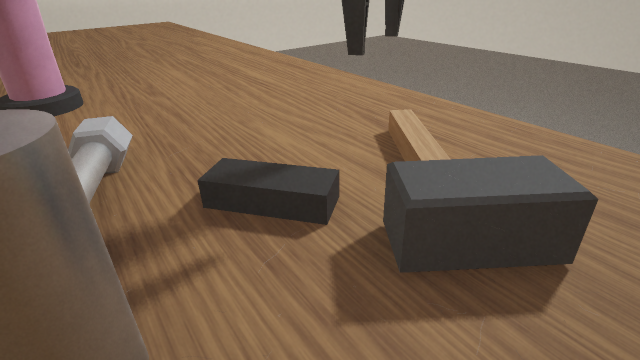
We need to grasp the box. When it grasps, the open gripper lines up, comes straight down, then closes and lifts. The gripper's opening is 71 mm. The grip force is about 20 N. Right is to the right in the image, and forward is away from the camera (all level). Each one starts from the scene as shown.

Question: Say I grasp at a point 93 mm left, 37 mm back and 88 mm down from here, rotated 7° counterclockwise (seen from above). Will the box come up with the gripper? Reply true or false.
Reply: true

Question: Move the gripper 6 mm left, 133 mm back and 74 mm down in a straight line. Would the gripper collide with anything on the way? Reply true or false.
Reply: true

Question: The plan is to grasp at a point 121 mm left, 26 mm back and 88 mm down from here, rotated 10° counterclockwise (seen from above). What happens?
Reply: It's held firmly, and lifts cleanly.

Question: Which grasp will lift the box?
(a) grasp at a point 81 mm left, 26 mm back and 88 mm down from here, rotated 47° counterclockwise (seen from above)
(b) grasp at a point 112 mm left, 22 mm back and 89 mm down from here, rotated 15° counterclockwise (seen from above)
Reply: (b)

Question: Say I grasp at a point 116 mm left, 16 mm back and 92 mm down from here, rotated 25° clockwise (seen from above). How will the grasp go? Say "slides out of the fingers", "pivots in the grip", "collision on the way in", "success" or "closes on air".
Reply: slides out of the fingers

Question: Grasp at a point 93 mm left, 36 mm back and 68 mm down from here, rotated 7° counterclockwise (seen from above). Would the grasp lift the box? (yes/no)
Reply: no

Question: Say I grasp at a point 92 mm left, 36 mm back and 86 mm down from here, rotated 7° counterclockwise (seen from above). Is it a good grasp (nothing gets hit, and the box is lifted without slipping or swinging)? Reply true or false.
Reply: true

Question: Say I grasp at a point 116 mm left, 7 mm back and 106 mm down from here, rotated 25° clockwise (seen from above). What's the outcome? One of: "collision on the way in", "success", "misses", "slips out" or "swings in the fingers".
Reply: collision on the way in

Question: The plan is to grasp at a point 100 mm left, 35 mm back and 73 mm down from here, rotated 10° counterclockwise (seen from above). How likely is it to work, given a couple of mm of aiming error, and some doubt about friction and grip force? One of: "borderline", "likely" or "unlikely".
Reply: unlikely

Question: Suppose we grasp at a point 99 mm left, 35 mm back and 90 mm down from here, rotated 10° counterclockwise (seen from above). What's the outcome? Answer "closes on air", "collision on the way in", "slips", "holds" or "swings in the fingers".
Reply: holds

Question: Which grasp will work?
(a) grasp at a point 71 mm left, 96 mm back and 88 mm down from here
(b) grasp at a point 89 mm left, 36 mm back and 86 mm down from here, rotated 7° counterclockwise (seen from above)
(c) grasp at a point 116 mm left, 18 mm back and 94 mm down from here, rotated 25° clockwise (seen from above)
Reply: (b)
